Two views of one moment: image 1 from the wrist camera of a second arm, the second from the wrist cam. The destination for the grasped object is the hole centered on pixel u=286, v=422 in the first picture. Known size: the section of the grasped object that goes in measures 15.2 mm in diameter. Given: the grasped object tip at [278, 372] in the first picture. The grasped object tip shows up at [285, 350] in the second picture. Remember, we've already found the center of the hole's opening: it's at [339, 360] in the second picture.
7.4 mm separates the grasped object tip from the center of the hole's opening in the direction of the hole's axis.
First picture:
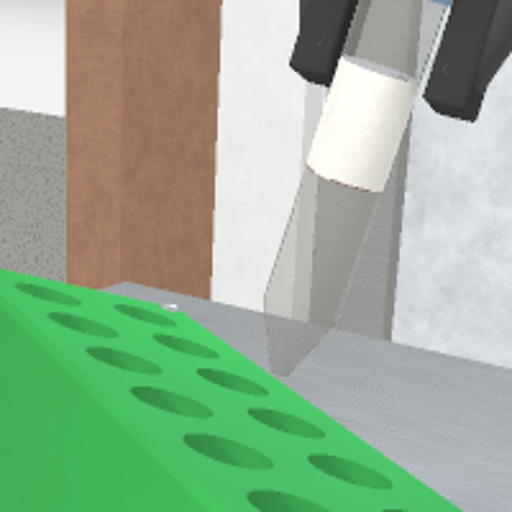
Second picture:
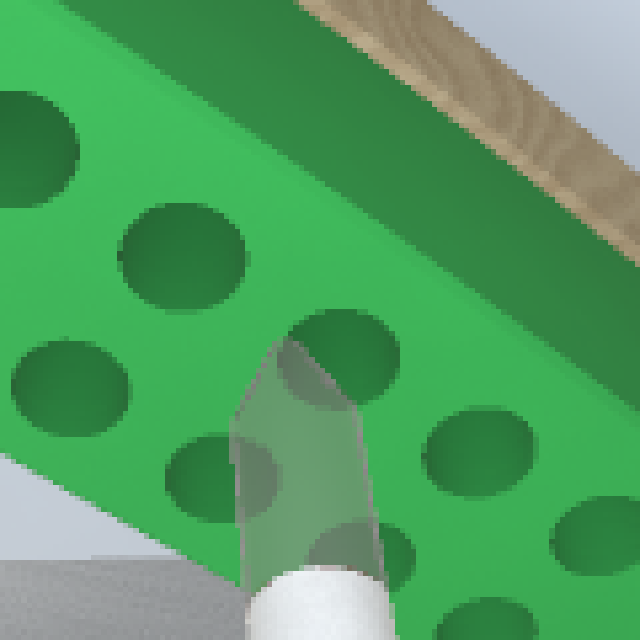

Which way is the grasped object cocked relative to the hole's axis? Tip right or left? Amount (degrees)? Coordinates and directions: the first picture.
1 degree left
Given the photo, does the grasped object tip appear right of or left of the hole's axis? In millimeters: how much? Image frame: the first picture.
4.5 mm left
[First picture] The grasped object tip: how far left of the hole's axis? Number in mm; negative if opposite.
4.5
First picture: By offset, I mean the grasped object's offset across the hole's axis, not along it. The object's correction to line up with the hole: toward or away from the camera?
Toward
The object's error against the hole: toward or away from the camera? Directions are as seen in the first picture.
Away
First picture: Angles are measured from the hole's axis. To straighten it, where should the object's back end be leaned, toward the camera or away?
It should be leaned away from the camera.
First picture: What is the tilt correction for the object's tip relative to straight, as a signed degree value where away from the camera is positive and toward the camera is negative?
-9°
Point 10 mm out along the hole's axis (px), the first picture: [302, 374]
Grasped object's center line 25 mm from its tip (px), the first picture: [318, 256]
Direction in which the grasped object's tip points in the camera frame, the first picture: [-0.30, 0.87, 0.39]
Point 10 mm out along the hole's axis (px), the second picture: [343, 405]
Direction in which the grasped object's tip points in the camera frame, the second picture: [-0.10, -0.76, 0.65]
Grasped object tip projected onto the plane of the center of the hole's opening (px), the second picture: [284, 317]
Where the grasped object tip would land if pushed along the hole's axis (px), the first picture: [267, 406]
